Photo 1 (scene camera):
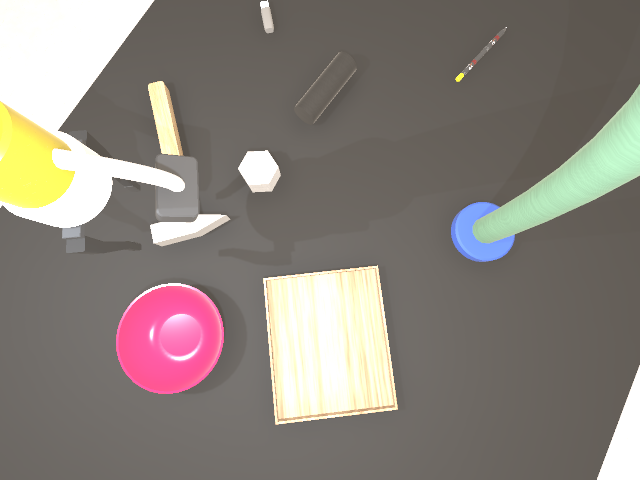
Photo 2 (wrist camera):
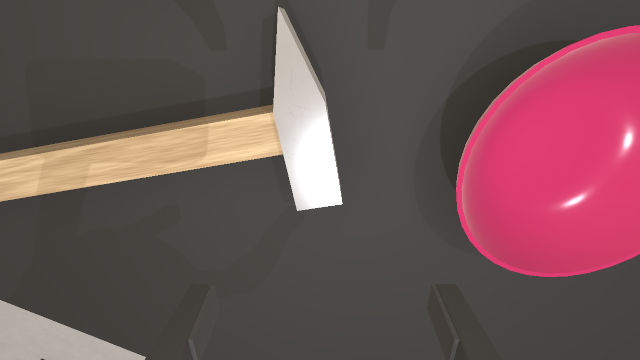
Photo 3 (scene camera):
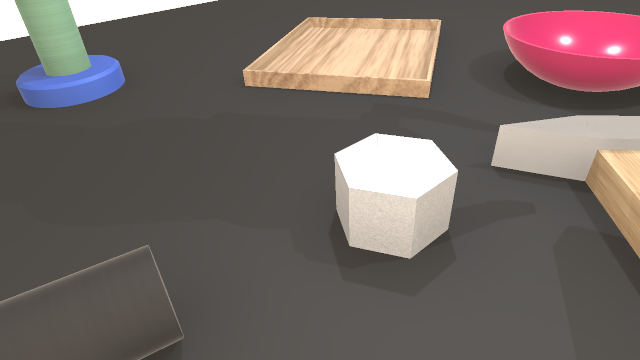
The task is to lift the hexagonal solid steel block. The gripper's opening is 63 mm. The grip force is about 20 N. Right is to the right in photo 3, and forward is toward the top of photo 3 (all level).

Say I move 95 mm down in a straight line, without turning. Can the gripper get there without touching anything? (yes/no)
yes
